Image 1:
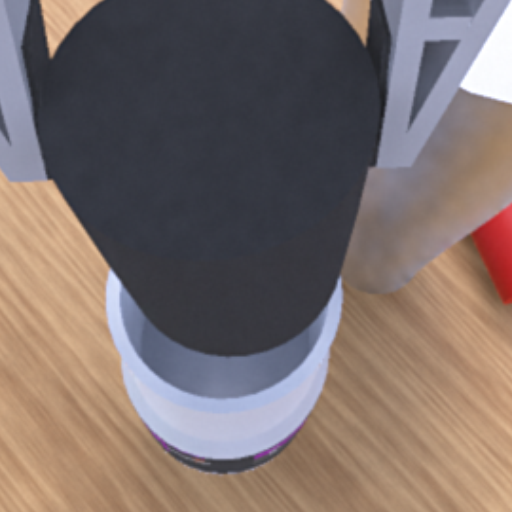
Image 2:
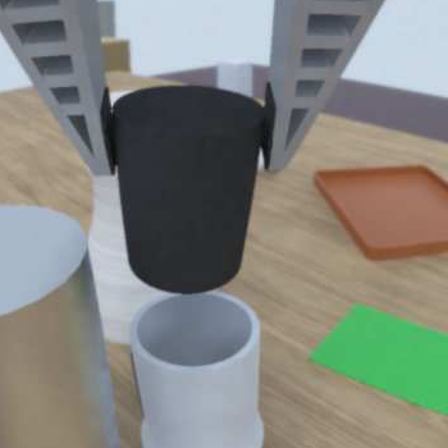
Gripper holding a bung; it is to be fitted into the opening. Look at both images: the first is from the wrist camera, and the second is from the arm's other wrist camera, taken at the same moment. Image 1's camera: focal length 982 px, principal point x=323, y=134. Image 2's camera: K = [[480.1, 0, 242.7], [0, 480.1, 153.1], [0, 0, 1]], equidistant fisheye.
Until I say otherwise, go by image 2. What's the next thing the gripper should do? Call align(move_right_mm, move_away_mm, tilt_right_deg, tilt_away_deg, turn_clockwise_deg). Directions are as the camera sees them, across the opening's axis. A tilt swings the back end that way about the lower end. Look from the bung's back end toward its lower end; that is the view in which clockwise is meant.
align(1.4, 0.0, -4, 5, 0)
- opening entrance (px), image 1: x=225, y=292
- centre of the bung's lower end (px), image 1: x=234, y=249
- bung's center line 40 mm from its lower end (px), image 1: x=210, y=107
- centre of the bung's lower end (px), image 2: x=184, y=257
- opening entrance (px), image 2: x=194, y=326
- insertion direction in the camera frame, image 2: [0.00, 0.95, 0.33]
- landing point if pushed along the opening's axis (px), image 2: x=189, y=327
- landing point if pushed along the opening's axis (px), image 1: x=233, y=291
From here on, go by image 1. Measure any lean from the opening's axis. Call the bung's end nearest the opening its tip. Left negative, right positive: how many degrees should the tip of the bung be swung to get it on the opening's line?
-4°
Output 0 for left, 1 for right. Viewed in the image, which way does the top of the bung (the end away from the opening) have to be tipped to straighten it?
1
